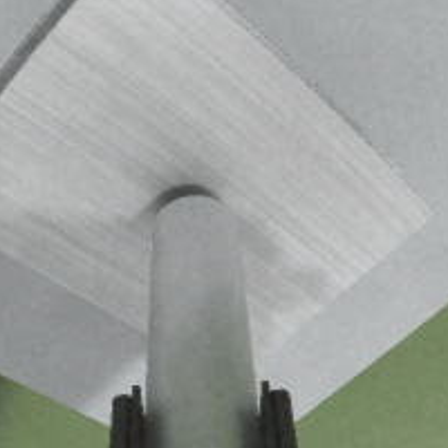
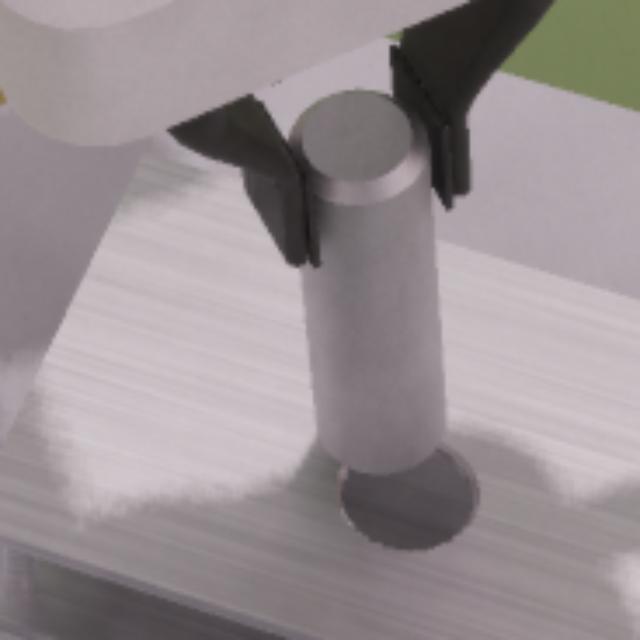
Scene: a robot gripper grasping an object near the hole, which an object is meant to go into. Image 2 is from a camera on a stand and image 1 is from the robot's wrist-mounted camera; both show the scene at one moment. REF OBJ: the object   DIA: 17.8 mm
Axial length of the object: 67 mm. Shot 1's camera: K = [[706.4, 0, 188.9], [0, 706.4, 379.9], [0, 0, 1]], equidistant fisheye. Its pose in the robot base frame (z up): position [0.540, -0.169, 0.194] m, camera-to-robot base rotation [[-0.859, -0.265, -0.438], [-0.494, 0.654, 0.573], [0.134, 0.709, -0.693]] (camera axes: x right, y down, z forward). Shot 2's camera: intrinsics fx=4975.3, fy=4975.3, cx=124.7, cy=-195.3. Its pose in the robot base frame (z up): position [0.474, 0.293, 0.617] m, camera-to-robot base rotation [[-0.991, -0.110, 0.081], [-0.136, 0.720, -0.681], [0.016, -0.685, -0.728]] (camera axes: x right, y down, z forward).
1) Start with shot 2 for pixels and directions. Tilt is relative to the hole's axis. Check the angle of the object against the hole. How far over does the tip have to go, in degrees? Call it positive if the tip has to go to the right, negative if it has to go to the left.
-5°

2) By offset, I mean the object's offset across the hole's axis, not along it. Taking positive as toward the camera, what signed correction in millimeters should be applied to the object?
+6.8 mm

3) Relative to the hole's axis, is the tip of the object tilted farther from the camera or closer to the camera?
Farther

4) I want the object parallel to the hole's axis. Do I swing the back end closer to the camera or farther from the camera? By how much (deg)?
Farther, 4 deg

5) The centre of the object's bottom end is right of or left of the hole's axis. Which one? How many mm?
Left, 4.3 mm

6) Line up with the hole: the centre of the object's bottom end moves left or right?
Right
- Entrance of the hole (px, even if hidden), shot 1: [193, 244]
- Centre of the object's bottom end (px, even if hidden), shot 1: [194, 226]
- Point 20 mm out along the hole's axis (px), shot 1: [207, 301]
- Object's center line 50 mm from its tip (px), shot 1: [201, 408]
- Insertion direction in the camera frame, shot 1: [-0.13, -0.71, 0.69]
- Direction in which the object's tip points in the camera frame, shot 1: [-0.02, -0.73, 0.68]
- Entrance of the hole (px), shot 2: [407, 492]
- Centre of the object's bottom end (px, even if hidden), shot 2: [382, 426]
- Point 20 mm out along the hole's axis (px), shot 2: [416, 403]
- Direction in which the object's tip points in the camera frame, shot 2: [0.09, 0.64, 0.77]
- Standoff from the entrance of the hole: 5.0 mm
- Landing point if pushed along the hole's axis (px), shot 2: [380, 447]
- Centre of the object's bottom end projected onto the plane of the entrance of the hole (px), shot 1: [191, 214]
